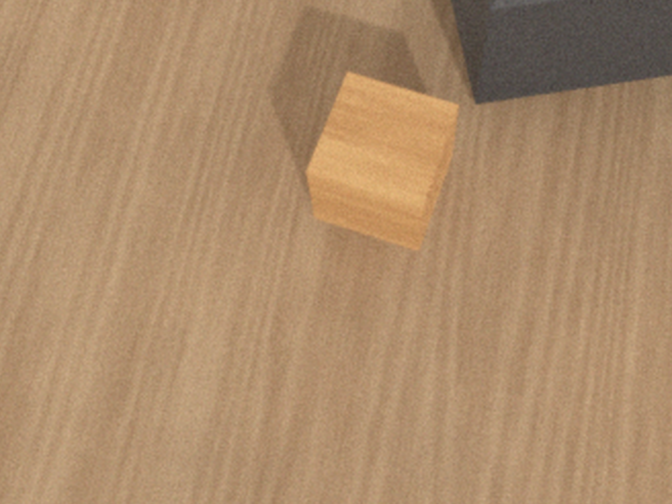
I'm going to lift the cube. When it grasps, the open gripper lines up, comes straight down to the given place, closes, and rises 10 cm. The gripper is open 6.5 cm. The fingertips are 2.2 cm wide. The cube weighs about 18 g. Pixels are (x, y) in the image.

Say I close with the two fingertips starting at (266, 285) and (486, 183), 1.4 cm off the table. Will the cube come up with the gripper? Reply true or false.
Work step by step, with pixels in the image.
Way in: clear.
The fingers overlap it by 1.8 cm from their tips.
They meet a corner or a slope.
That's too steep for friction to hold.
Answer: false
